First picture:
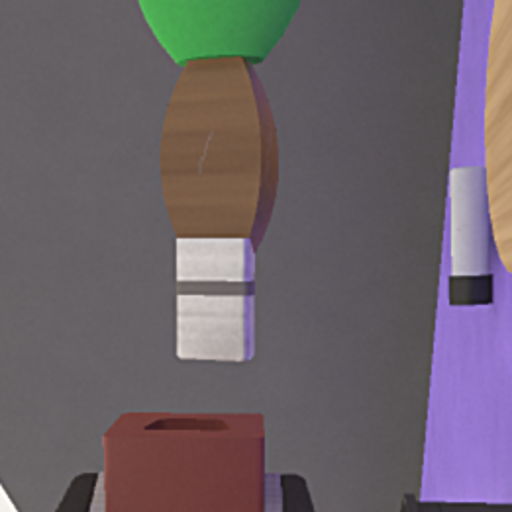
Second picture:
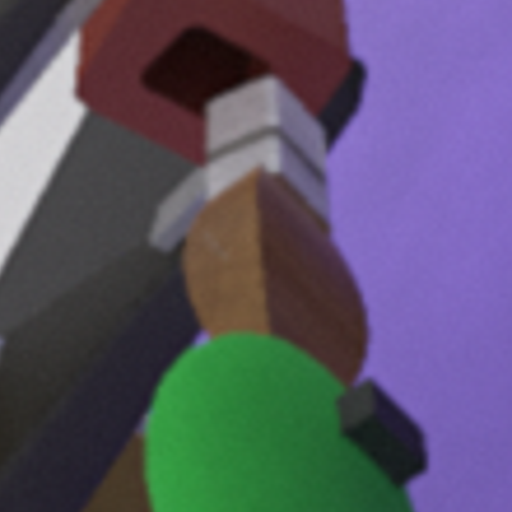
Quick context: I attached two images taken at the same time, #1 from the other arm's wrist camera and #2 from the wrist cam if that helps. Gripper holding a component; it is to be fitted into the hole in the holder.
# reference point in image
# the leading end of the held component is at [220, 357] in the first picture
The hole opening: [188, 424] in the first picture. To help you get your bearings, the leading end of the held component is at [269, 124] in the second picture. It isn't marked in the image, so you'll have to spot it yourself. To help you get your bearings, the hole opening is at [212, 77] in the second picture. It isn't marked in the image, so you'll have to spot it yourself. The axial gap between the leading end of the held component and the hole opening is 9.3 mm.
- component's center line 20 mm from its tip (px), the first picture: [220, 216]
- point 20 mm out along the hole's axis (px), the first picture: [187, 282]
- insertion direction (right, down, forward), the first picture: [-0.01, 0.99, 0.15]
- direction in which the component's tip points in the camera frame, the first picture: [-0.01, 0.99, 0.15]
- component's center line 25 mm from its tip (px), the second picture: [277, 276]
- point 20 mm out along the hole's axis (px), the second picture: [212, 188]
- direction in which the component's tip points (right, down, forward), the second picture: [-0.04, -0.64, 0.76]
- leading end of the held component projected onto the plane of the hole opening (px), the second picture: [267, 75]
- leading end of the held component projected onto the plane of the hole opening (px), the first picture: [220, 420]

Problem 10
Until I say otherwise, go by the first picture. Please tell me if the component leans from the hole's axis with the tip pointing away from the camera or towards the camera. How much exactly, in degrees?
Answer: 0°

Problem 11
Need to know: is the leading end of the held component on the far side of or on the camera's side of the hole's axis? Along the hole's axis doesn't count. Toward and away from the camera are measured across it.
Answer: far side

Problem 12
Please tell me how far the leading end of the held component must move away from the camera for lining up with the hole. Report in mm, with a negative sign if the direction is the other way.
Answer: -2.7

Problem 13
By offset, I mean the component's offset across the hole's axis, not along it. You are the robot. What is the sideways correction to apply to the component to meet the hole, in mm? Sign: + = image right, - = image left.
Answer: -4.6 mm

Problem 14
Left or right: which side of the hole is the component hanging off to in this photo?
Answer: right

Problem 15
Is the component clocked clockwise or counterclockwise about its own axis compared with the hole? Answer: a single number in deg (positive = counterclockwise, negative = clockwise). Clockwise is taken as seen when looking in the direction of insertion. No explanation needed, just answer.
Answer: -20

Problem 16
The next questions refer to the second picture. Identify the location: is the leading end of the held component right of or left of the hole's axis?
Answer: right
